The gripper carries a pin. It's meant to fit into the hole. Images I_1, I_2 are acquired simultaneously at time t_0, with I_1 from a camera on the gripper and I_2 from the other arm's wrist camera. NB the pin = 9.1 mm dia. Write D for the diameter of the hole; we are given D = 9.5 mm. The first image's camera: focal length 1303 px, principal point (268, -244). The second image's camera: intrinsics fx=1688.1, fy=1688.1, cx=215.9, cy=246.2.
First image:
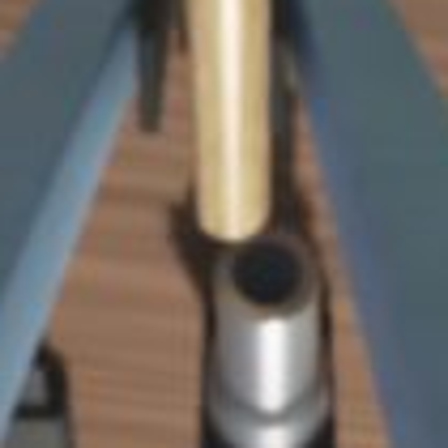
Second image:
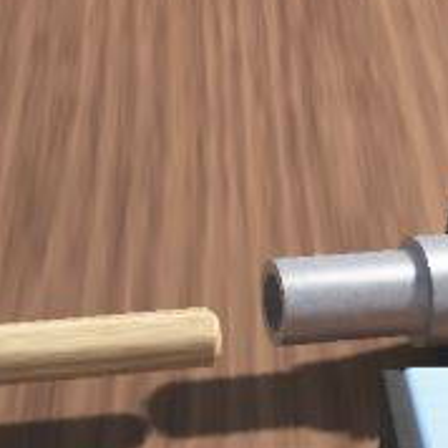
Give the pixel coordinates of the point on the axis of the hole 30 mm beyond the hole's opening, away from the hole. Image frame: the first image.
(267, 129)
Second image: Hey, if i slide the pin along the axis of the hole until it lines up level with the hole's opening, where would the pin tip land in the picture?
(279, 331)
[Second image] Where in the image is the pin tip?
(216, 336)
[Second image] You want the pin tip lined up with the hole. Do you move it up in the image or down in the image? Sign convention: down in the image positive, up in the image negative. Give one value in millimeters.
-4.4
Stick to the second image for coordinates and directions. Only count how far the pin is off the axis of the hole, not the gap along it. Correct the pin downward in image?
No
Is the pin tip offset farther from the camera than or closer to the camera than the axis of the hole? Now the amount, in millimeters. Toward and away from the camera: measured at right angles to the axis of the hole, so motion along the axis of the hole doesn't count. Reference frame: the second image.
2.2 mm closer
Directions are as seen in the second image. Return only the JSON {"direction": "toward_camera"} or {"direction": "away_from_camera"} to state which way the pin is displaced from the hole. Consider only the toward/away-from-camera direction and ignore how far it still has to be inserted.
{"direction": "toward_camera"}
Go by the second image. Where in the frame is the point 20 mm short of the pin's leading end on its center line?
(87, 347)
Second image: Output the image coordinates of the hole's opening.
(272, 303)
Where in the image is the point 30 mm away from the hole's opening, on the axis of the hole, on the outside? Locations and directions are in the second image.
(83, 318)
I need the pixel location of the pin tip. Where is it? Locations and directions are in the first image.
(232, 213)
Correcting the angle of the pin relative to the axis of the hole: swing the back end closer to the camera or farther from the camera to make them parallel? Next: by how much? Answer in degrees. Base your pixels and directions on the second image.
0.1° closer
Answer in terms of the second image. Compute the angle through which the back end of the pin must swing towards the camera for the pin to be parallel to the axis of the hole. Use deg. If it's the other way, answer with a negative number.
0.1
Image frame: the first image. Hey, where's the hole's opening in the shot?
(267, 273)
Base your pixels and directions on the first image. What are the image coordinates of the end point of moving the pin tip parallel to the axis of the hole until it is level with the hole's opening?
(233, 258)
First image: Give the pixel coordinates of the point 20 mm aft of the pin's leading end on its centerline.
(229, 113)
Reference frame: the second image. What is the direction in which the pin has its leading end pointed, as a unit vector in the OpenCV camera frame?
[0.97, -0.07, 0.25]
